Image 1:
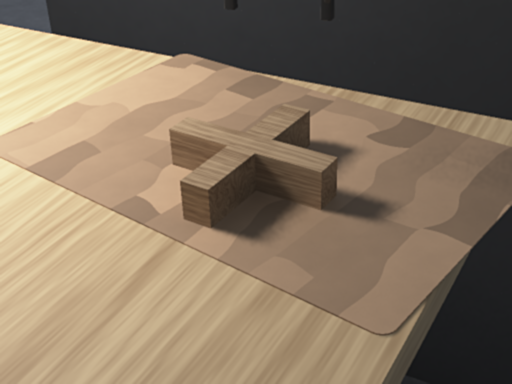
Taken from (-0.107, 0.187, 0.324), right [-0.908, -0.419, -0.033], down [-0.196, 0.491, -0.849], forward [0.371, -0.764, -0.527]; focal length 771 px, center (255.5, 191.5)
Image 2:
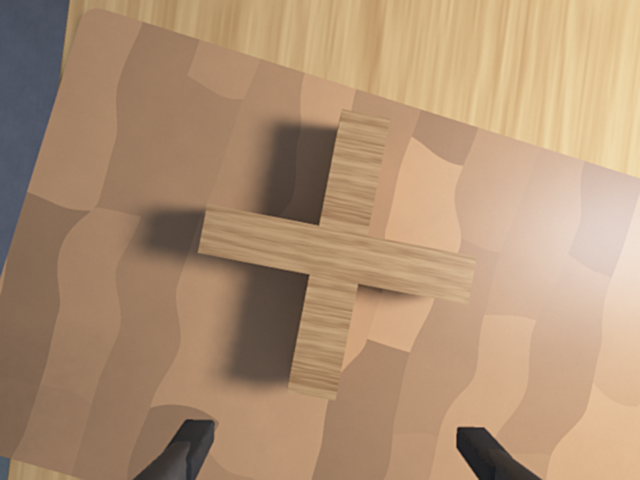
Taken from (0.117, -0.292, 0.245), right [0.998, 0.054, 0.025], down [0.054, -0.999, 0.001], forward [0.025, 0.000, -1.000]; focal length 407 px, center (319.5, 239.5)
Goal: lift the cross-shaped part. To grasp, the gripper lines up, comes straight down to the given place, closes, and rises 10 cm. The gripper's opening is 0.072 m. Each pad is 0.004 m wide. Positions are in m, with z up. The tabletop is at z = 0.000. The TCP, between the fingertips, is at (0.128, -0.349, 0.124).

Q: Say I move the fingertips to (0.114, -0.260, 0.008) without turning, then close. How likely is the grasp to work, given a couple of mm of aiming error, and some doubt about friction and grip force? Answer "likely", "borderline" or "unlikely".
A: borderline
